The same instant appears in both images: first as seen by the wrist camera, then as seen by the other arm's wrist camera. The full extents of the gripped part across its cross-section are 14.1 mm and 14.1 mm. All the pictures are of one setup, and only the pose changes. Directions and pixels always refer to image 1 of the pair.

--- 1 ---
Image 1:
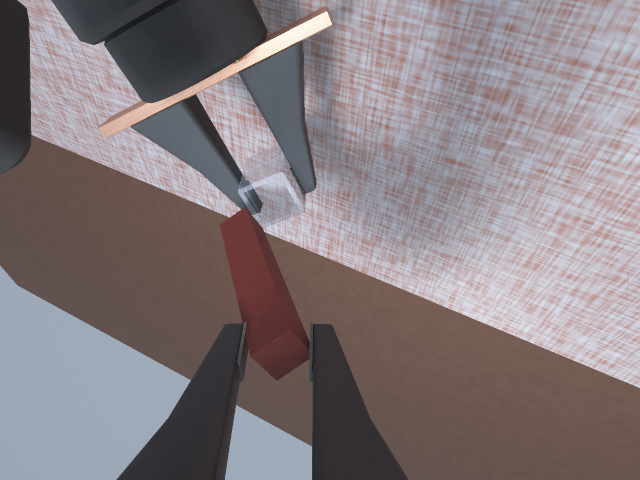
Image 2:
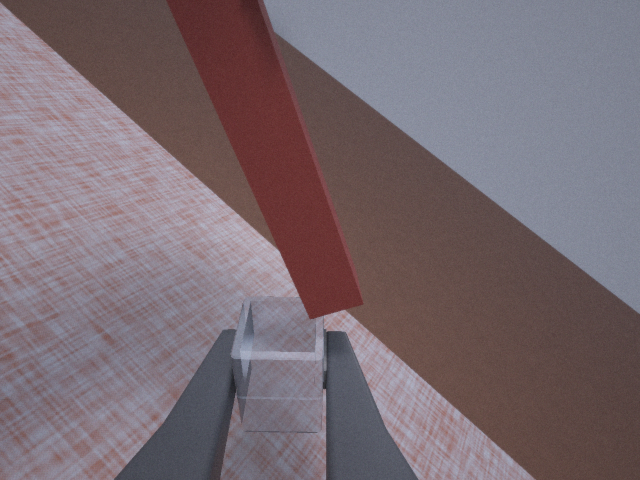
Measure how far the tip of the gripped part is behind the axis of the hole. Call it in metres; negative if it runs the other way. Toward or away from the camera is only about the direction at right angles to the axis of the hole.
+0.0092
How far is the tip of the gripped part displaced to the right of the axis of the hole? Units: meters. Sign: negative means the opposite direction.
-0.0114
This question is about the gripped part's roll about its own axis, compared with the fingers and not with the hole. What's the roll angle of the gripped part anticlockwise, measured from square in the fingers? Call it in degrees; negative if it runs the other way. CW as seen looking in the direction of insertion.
+31
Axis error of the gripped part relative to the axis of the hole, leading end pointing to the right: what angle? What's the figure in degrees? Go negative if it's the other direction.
-14
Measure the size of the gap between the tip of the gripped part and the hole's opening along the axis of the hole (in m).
0.0114

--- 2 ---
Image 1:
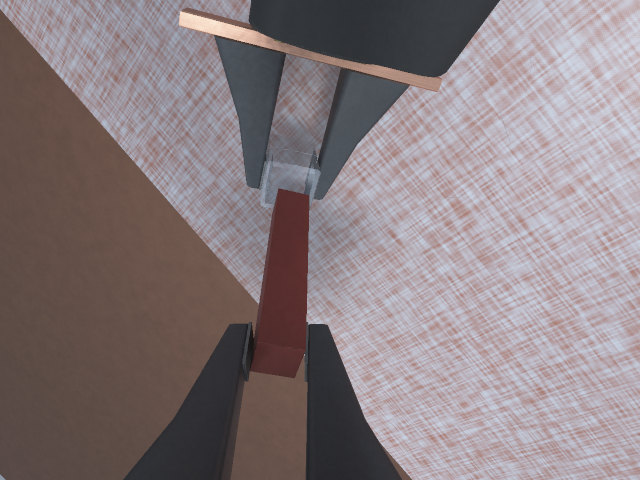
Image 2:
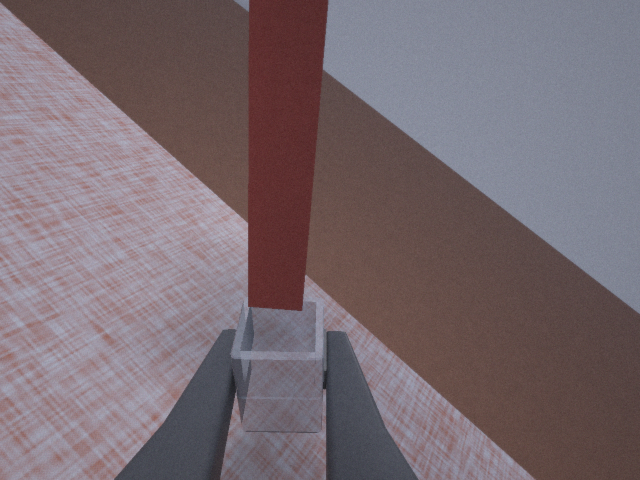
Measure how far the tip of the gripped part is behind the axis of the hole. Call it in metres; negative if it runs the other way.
+0.0029
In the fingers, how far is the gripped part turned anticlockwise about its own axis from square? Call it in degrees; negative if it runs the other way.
-15
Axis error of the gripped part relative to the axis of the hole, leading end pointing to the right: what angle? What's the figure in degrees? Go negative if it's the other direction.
+5
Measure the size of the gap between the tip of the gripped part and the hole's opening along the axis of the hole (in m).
0.0093

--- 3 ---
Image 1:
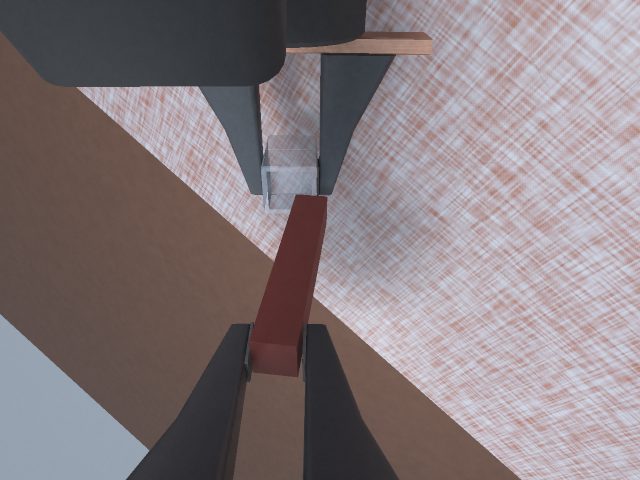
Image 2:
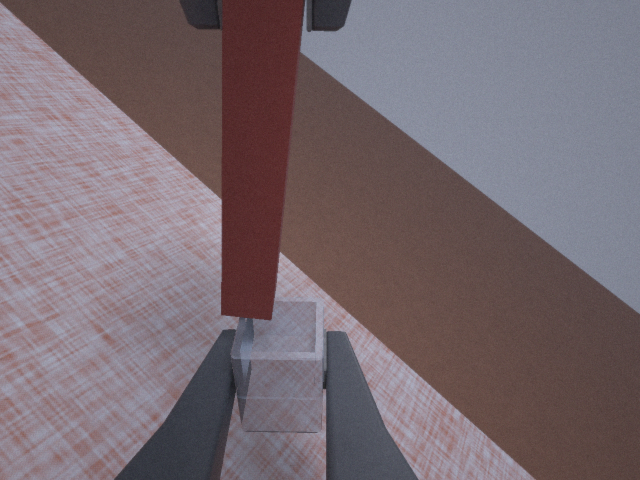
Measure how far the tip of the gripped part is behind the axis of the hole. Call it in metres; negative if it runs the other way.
+0.0078
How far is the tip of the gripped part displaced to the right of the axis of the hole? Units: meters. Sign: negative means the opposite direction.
+0.0102
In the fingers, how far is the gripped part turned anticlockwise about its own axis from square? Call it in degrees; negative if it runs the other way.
0
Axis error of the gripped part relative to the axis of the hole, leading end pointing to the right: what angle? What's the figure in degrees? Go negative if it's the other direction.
+7
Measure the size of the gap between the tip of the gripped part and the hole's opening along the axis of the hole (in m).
0.0012

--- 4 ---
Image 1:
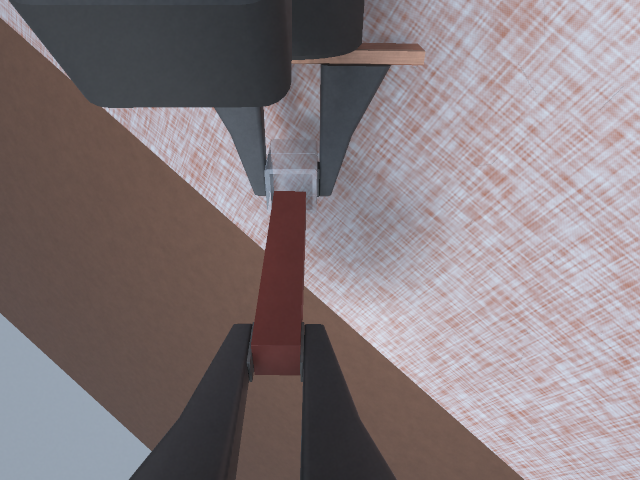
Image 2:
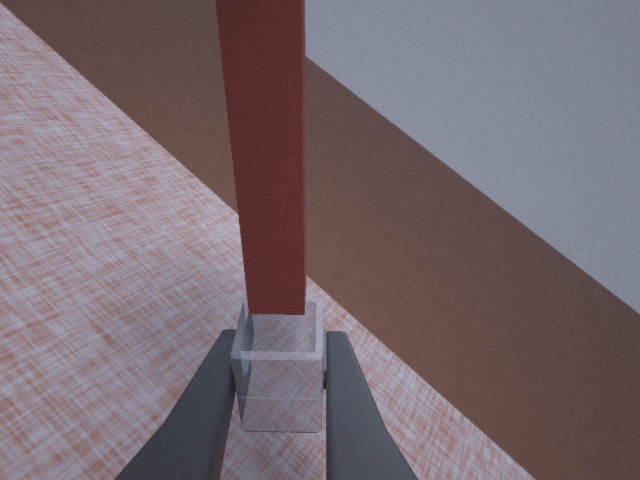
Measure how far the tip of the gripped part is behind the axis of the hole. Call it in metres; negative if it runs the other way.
0.0000
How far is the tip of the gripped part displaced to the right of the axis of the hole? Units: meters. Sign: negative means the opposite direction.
0.0000
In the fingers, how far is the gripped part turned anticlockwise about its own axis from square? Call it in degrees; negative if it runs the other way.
0
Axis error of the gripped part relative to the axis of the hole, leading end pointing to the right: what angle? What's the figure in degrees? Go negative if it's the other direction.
0
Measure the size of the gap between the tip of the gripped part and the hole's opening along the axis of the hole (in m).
0.0104
